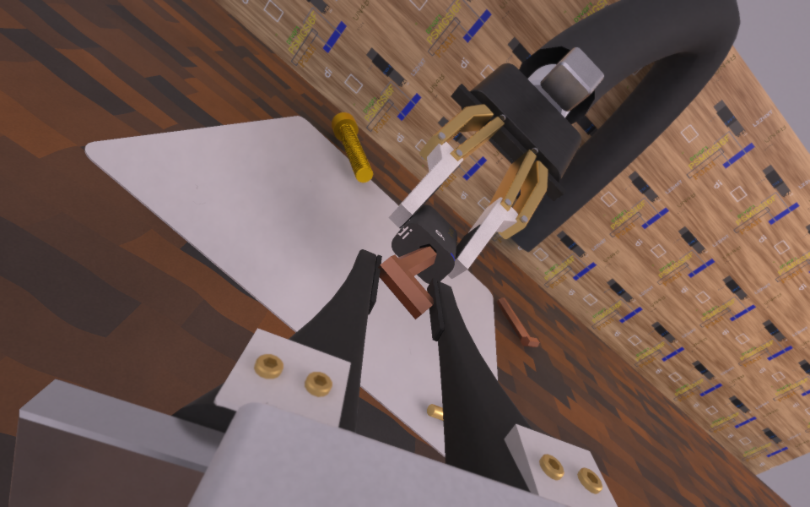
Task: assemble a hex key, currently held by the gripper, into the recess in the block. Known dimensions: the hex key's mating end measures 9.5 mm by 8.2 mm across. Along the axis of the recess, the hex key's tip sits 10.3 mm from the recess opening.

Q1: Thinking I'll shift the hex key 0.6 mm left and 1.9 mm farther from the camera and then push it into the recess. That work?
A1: No. Swing the hex key's rear end 11° right and 5° farther from the camera, pivoting on its leading end. Then make that move, and slide it straight in.
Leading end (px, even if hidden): (427, 255)
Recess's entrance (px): (427, 253)
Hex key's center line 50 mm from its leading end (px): (392, 273)
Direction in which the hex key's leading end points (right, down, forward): [0.30, -0.11, 0.95]
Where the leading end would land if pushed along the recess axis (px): (429, 250)
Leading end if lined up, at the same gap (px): (424, 259)
